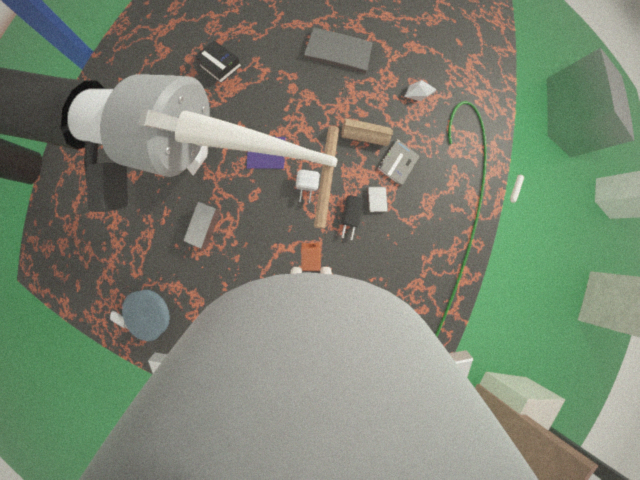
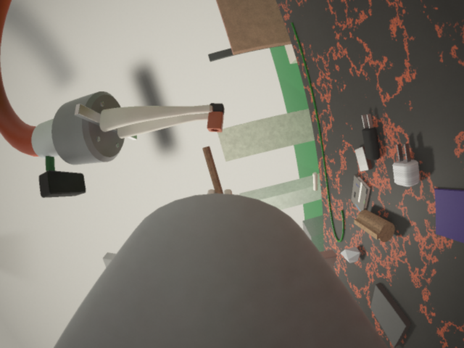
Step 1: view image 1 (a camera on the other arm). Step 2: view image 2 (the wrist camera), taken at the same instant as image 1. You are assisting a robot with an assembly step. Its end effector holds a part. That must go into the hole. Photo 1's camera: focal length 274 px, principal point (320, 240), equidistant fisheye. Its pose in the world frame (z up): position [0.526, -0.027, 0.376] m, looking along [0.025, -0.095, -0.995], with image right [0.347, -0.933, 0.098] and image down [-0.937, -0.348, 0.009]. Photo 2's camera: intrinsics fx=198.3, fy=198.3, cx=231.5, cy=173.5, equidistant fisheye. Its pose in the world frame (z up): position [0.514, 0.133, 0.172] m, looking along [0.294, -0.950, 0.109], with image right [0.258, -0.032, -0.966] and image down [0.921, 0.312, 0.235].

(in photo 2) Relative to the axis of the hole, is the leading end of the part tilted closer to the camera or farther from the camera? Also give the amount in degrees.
5° closer
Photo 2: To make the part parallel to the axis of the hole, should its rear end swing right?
no
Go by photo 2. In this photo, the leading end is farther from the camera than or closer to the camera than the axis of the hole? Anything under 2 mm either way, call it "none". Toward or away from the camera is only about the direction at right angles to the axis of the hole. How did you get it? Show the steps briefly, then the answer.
Photo 2: leading end at (205, 147), hole at (214, 130)
Photo 1: leading end at (319, 227), hole at (310, 245)
Let g be the gap along the axis, d the offset away from photo 2's camera, and s the offset to the right in photo 2
s ≈ -6.1 mm
In photo 2 it looks 15.7 mm out along the axis: 0.97 g + 0.26 d = 15.7
In photo 1 it looks 5.5 mm across the axis (right is positive): 0.98 d + 0.19 s = 5.5
Solving: g = 14.4 mm, d = 6.8 mm
So: farther
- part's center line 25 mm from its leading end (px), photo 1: (325, 188)
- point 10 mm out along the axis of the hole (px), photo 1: (310, 231)
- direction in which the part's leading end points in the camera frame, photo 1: [-0.14, 0.99, -0.04]
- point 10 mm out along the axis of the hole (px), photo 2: (213, 141)
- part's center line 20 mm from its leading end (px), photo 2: (212, 168)
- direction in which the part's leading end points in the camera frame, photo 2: [-0.28, -0.96, -0.08]
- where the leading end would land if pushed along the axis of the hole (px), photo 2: (207, 131)
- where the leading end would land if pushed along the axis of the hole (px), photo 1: (319, 249)
